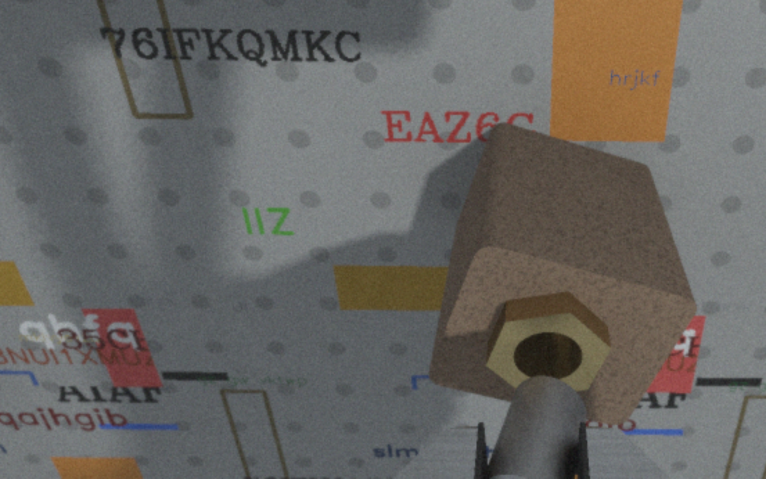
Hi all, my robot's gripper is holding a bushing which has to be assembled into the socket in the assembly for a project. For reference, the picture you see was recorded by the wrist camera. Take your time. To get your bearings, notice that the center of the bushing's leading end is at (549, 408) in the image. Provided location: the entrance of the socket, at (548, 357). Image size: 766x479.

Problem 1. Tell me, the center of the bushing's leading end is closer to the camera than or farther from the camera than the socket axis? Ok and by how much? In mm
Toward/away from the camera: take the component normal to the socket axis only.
Closer, 1.5 mm
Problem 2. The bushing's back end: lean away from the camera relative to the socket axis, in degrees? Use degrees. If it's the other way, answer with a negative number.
-11
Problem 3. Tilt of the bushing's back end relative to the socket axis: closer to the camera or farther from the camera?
Closer
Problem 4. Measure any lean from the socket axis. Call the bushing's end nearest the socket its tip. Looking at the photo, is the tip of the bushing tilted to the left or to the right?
To the right.
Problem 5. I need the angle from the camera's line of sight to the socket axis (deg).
52°
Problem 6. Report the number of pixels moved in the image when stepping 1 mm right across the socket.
5.8
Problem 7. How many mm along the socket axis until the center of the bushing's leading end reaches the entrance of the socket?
10.1 mm
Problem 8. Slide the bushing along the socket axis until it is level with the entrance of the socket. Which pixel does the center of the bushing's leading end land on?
(547, 350)
